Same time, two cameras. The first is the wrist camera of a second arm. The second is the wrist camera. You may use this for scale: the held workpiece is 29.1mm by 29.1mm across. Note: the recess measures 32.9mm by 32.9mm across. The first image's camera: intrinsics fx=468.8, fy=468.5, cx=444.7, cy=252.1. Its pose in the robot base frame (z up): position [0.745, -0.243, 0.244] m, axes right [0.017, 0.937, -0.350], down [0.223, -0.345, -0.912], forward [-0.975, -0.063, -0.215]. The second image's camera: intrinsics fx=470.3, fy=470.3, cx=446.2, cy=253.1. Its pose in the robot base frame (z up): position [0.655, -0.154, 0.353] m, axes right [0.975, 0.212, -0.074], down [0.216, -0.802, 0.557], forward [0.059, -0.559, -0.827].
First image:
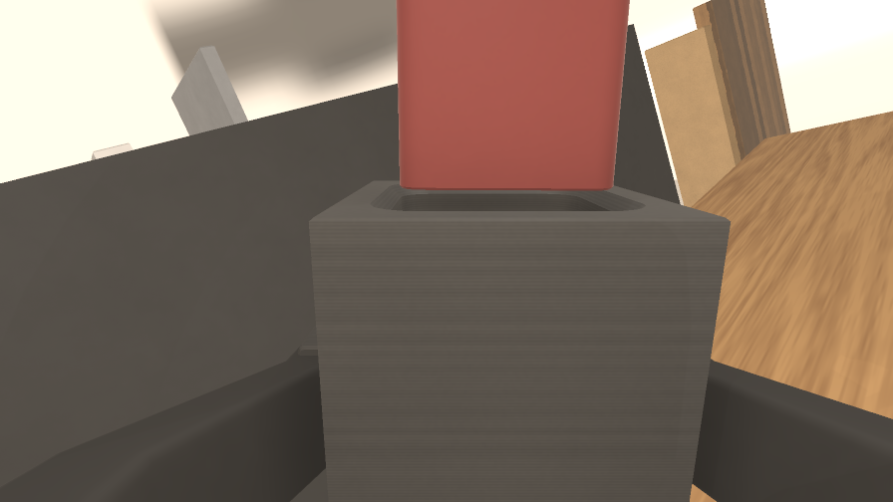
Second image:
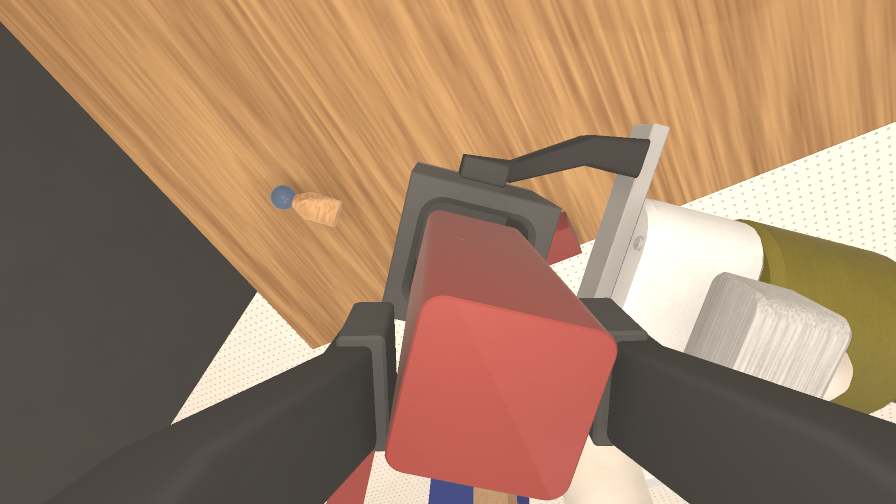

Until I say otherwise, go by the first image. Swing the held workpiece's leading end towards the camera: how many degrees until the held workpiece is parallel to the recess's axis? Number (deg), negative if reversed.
0.0

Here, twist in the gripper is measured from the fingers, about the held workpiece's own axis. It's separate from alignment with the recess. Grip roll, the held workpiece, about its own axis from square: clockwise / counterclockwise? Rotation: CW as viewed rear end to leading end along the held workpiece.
clockwise

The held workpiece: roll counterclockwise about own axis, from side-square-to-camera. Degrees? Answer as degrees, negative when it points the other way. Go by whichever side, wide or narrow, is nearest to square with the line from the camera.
+6.3

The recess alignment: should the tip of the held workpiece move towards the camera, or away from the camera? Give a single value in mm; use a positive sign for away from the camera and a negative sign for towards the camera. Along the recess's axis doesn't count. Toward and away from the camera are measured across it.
-1

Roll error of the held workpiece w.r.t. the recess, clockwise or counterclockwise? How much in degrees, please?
0.0°

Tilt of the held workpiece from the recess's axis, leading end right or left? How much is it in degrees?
left, 0.3°

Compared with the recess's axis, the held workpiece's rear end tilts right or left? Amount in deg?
right, 0.3°
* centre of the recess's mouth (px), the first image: [497, 193]
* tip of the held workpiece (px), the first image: [496, 180]
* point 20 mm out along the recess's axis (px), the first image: [500, 59]
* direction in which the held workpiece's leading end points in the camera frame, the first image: [0.00, 0.97, 0.24]
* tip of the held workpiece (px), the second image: [465, 264]
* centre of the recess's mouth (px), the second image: [468, 263]
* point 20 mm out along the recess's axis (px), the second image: [473, 283]
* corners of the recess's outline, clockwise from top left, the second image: [428, 199], [533, 225], [504, 323], [404, 300]
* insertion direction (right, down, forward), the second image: [-0.02, -0.25, 0.97]
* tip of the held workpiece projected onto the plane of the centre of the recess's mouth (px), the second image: [465, 262]
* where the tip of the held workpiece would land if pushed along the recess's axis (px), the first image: [496, 192]
